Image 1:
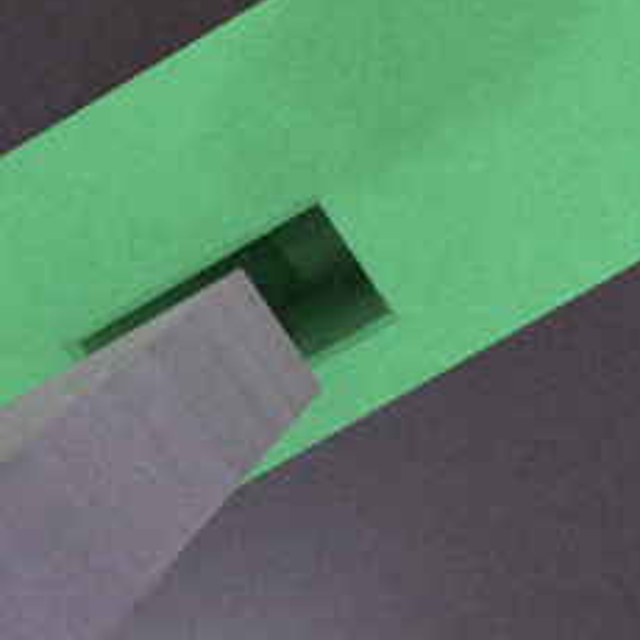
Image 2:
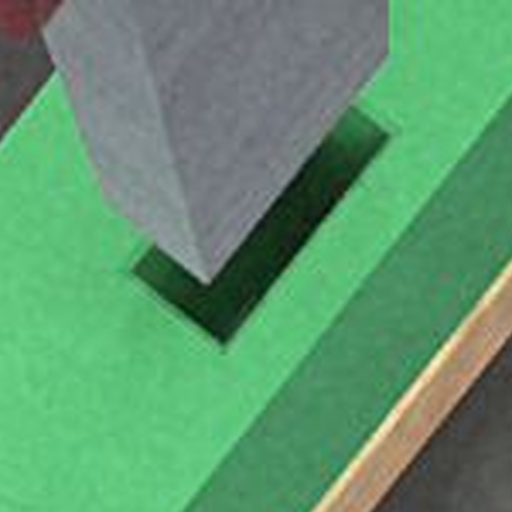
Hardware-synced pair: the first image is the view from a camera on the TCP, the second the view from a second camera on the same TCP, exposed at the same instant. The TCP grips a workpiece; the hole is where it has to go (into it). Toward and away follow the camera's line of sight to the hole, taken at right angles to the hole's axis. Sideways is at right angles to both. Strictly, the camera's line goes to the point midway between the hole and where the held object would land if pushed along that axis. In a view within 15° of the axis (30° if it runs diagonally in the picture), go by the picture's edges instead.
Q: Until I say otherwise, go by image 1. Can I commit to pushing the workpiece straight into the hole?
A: Yes. It's lined up and straight, so guide it straight in.

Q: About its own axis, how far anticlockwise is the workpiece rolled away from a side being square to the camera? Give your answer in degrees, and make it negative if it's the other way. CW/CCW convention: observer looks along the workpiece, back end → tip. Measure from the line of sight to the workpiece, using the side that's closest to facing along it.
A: -11

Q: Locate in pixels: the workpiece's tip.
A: (148, 405)

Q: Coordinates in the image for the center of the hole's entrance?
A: (230, 330)

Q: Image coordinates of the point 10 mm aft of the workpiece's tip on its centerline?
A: (71, 474)

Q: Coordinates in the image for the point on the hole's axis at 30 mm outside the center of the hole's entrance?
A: (11, 530)

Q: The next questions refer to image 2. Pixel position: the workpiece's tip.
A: (247, 130)

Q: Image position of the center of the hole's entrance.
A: (259, 199)

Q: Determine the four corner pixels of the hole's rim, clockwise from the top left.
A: (296, 55), (391, 131), (223, 343), (128, 267)

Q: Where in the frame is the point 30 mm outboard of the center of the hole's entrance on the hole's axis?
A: (228, 18)

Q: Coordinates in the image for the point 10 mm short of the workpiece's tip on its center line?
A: (236, 66)

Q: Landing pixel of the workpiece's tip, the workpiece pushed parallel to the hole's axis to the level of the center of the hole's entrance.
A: (259, 200)

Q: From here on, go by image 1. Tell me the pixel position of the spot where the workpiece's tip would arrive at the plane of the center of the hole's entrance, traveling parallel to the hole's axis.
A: (229, 331)

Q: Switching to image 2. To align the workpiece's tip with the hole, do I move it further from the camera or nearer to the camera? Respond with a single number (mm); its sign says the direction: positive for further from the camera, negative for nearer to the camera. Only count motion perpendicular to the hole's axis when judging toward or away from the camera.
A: +0.1
